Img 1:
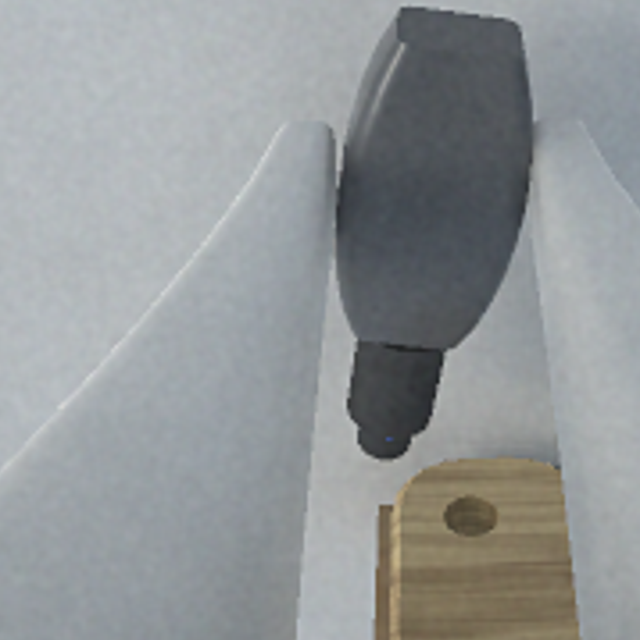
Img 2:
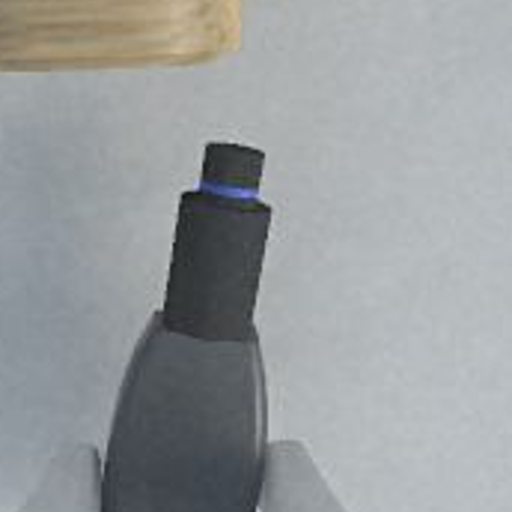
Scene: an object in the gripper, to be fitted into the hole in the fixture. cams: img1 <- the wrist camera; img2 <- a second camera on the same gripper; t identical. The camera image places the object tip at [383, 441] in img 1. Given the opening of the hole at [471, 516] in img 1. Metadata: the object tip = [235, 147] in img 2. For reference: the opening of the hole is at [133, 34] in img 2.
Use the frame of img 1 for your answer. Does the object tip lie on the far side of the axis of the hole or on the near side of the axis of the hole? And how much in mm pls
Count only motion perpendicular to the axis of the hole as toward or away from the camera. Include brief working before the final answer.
Img 1: tip at [383, 441], hole at [471, 516]
Img 2: tip at [235, 147], hole at [133, 34]
Let g be the gap along the axis, d the offset away from img 1's camera, and s the offset to the right in img 1
s ≈ -11.0 mm
In img 1 it looks 9.4 mm out along the axis: 0.67 g + 0.74 d + 0.04 s = 9.4
In img 2 it looks 12.8 mm out along the axis: 1.0 g - 0.1 d = 12.8
Solving: g = 13.0 mm, d = 1.6 mm
Final answer: 1.6 mm to the far side
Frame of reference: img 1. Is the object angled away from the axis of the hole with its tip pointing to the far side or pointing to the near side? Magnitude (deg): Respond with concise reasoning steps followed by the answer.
If it were straight, the object would be seen about 46° from end-on
It's seen about 42° from end-on
Its rear end leans 46 - 42 = 4° to the near side, so its tip points to the far side
Final answer: 4° to the far side
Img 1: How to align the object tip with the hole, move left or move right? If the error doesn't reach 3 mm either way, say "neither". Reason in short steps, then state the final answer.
Tip at [383, 441], hole at [471, 516]
Gap along the axis ≈ 12.9 mm
Pushed straight in, it lands at [387, 509]
Its miss has a component of 83.9 px left
Scale that way ≈ 7.6 px/mm
Offset = 83.9 / 7.6 = 11.0 mm
Final answer: Right
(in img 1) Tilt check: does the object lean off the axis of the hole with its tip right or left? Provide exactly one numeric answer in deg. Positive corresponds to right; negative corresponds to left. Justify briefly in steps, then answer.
Tip at [383, 441]
50 mm back along its center line: [445, 110]
If it were straight, that would be at [367, 89]
The difference has a component of 77.7 px right
At about 9.84 px/mm, that's 77.7 / 9.84 = 7.9 mm
Its rear end leans asin(7.9 / 50) = 9° that way, so its tip points left
Final answer: -9
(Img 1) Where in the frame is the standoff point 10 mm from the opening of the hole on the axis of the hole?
[471, 464]
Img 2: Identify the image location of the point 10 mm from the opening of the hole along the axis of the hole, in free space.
[135, 125]
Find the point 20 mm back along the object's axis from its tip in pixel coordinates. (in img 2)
[207, 317]
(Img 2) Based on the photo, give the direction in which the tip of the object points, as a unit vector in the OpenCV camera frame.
[0.15, -0.91, -0.37]
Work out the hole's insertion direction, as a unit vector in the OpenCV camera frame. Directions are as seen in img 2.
[0.00, -0.90, -0.44]
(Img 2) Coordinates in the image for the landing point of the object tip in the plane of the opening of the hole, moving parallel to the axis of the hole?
[236, 32]
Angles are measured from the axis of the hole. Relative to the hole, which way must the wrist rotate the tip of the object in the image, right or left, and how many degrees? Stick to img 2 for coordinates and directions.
Left, 9 degrees
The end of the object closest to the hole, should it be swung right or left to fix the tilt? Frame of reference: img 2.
It should be swung left.
